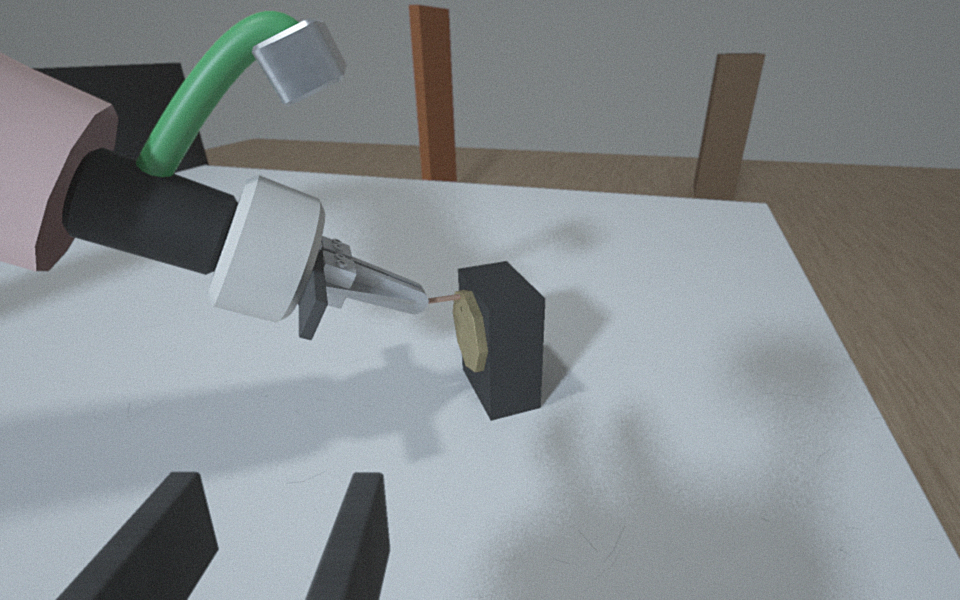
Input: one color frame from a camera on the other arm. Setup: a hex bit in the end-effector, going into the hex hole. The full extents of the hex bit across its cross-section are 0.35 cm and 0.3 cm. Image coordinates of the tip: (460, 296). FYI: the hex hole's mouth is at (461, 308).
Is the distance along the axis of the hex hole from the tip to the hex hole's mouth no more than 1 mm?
Yes
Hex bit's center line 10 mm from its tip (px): (444, 298)
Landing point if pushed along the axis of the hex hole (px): (460, 296)
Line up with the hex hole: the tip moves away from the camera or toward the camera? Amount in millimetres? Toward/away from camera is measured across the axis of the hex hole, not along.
Hard to tell from this view: probably between 0 mm and 11 mm away. I'd look again from closer, or from another side.
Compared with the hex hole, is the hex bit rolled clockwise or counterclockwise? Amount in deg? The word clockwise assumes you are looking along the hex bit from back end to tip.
Unclear from this view: somewhere between 21° clockwise and 61° counterclockwise. A closer look or another angle would help.
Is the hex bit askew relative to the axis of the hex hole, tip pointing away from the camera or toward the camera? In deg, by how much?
Unclear from this view: probably between 16° toward and 15° away. I'd look again from closer, or from another side.
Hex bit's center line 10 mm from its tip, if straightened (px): (444, 299)
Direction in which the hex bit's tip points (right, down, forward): [0.96, -0.14, 0.23]
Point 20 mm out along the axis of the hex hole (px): (429, 314)
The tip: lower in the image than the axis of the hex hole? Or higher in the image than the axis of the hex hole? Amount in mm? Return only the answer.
7 mm higher
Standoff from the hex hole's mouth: 0 mm
